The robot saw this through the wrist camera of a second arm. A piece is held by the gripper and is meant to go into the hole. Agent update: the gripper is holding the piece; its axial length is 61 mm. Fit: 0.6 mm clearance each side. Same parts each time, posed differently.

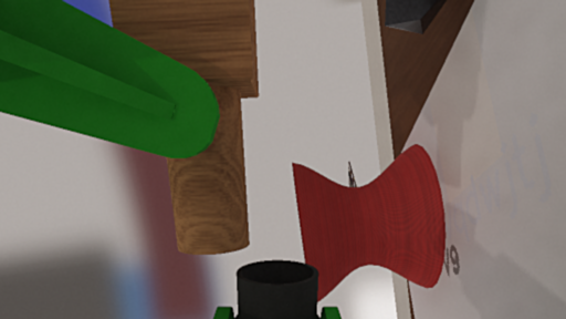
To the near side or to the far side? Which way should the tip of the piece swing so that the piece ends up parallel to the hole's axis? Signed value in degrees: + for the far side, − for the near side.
0
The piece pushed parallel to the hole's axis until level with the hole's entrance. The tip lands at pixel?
(215, 271)

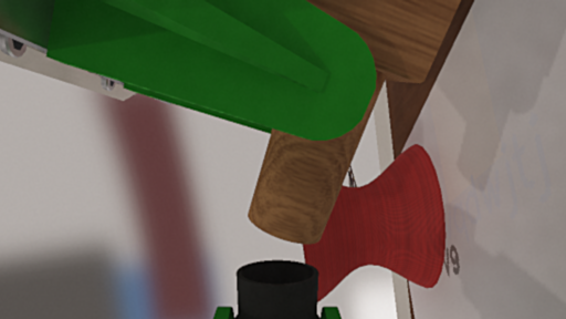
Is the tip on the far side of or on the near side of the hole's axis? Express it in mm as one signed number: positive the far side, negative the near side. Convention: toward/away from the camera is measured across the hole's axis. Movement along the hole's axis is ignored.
-6
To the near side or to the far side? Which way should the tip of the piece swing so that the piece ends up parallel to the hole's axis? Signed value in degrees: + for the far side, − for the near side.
-10
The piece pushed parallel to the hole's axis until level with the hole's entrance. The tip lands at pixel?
(284, 278)

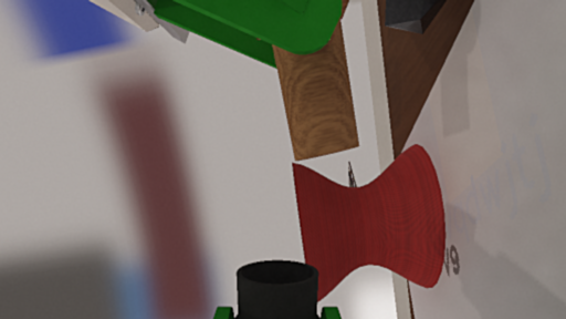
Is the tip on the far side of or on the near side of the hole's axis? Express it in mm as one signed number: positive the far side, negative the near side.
18
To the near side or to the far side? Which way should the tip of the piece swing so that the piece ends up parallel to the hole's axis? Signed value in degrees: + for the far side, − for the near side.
3
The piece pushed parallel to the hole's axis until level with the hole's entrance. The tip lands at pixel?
(322, 254)

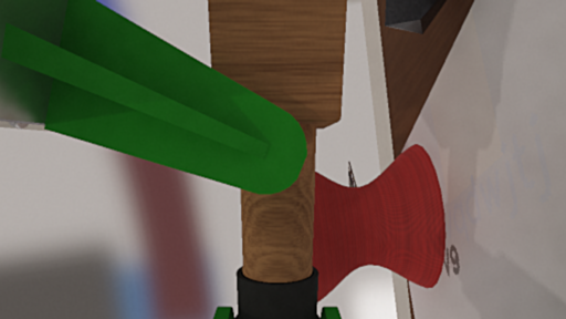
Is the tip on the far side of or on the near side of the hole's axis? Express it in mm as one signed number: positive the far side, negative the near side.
0
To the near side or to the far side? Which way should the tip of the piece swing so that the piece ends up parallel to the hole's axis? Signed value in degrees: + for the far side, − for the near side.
0
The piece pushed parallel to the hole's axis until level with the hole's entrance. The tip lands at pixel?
(277, 271)

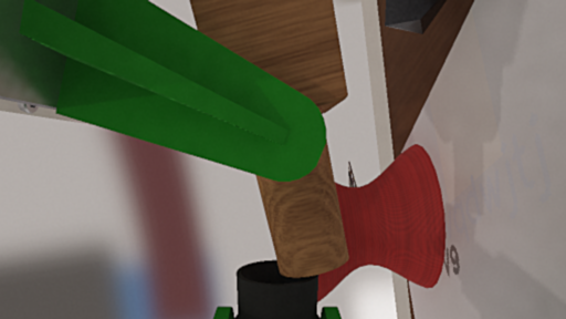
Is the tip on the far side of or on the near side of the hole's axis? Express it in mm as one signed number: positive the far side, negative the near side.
0
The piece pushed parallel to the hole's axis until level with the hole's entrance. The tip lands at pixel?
(313, 272)

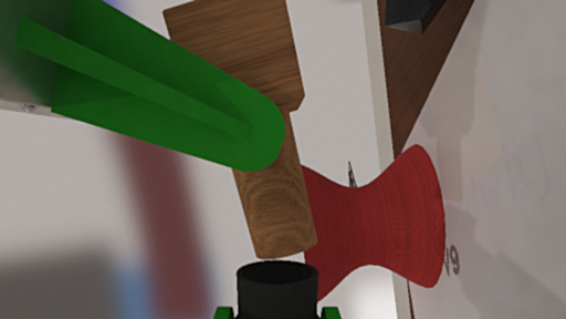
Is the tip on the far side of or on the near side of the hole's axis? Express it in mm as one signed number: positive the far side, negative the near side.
11
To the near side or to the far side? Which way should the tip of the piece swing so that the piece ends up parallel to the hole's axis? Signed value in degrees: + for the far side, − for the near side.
0
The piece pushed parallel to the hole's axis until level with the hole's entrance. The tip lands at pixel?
(286, 260)

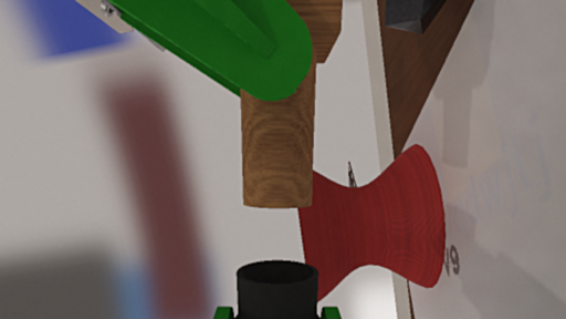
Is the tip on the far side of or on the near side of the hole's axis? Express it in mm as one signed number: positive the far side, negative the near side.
7
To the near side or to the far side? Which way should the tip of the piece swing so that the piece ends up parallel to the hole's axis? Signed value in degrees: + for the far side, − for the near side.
1
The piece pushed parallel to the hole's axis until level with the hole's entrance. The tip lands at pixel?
(277, 264)
